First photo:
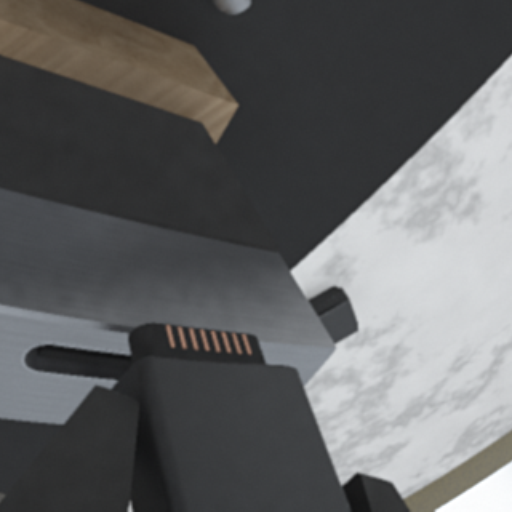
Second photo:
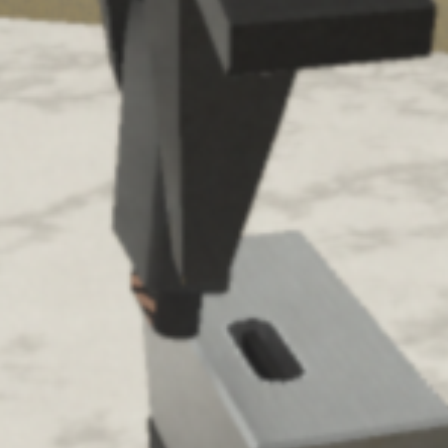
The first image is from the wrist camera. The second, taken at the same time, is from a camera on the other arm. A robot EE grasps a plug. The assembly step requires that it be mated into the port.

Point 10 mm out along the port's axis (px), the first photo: (108, 417)
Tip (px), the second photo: (163, 311)
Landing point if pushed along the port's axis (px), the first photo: (190, 326)
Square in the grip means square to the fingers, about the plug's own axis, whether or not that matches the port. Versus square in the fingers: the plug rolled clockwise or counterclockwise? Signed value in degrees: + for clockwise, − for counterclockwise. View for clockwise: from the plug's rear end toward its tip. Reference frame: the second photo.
4
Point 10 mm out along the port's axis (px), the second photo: (260, 278)
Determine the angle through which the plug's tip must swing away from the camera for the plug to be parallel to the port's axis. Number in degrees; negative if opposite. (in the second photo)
2
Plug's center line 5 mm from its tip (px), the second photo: (166, 276)
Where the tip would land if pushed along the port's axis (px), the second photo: (165, 329)
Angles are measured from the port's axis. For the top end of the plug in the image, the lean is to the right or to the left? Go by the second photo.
right
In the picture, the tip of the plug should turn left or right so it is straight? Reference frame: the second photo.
right
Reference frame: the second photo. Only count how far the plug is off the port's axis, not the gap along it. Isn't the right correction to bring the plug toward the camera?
Yes
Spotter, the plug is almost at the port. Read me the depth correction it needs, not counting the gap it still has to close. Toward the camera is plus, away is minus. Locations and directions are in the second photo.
+9 mm
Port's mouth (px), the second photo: (264, 349)
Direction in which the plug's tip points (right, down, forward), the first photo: [-0.24, -0.63, 0.74]
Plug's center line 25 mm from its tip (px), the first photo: (240, 495)
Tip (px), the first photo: (195, 339)
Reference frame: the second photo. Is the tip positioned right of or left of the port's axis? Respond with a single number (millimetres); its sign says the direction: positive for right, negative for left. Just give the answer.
-13
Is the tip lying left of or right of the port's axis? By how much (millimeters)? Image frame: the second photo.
Left, 13 mm
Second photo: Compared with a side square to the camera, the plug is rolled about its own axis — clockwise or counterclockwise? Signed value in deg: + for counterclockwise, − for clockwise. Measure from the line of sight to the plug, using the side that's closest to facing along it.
13
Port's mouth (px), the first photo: (94, 364)
